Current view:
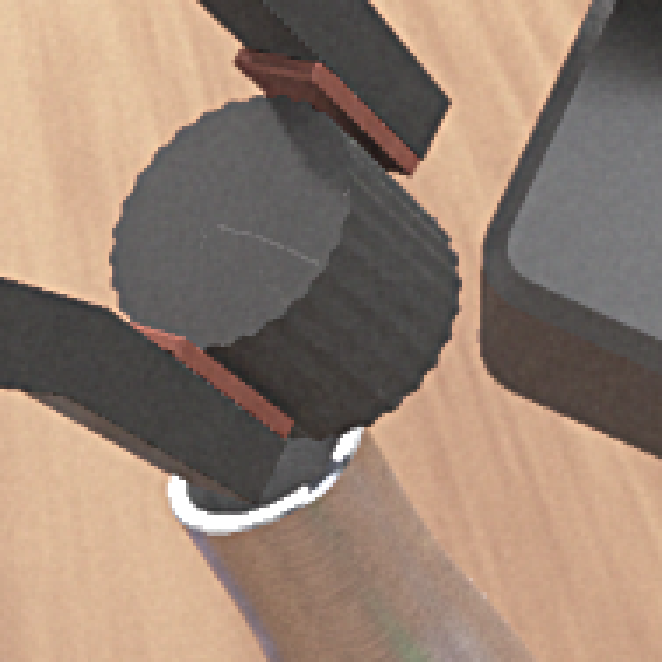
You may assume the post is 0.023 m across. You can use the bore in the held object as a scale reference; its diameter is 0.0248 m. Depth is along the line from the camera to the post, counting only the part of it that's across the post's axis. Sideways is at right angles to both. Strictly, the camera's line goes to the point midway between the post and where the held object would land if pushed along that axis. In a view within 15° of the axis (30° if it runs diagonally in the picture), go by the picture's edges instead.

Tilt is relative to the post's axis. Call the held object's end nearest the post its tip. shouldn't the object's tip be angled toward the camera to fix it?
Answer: yes
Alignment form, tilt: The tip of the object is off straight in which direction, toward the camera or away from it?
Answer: The tip is off straight by 16° away from the camera.
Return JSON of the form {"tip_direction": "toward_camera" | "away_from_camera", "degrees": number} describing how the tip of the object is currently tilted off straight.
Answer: {"tip_direction": "away_from_camera", "degrees": 16}
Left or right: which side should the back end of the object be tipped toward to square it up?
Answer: Right
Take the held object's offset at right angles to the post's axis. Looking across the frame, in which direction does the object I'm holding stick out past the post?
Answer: To the right.
